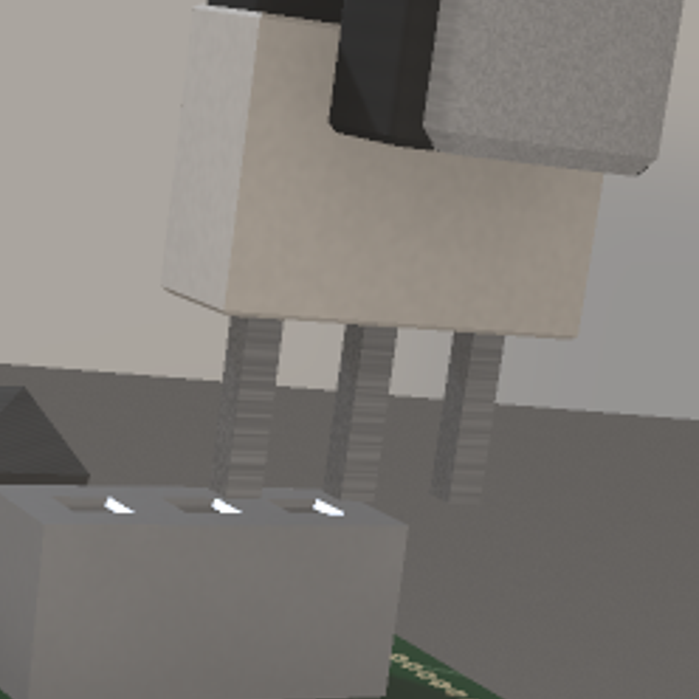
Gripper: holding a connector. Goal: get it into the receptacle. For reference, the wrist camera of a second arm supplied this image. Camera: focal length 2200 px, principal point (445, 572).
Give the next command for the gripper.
Move the connector 9.5 mm left and 11.5 mm farther from the camera. Then push it straight in.

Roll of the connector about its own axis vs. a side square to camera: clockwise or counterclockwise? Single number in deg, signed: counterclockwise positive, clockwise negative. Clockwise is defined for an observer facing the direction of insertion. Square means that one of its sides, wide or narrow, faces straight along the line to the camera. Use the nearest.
30
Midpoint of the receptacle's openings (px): (201, 505)
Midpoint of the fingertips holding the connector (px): (411, 136)
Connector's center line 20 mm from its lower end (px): (391, 180)
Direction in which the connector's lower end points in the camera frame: [-0.14, 0.96, 0.23]
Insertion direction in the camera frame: [-0.13, 0.96, 0.23]
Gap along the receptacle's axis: 4.3 mm
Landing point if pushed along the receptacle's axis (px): (339, 561)
